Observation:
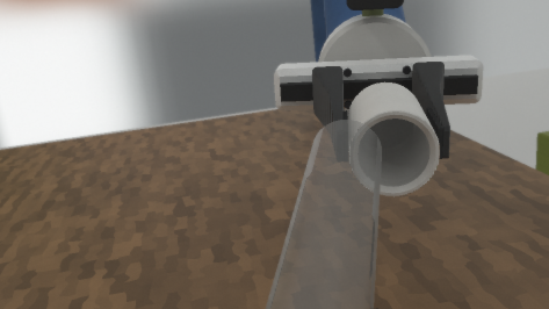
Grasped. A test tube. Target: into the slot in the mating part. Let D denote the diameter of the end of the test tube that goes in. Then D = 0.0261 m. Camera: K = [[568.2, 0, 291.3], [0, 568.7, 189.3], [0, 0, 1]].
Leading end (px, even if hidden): x=347, y=150
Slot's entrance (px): x=394, y=155
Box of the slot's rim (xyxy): [358, 120, 430, 188]
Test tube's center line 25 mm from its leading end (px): x=341, y=183
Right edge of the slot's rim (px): x=430, y=149
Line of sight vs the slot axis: 19°
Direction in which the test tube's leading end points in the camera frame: [0.16, -0.51, 0.85]
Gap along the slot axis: 7.9 mm
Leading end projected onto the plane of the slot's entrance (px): x=346, y=144

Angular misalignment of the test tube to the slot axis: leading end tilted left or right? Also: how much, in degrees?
6° right

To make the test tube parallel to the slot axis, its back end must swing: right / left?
Right

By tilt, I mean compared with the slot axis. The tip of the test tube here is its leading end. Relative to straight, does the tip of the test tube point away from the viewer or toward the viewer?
toward

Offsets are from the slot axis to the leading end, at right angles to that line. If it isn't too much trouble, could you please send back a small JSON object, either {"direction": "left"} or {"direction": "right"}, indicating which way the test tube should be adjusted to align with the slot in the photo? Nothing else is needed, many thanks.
{"direction": "right"}

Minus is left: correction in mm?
17.4 mm

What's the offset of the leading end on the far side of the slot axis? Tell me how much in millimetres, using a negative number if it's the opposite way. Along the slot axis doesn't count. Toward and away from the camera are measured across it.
-7.2

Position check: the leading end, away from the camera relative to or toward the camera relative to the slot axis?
Toward
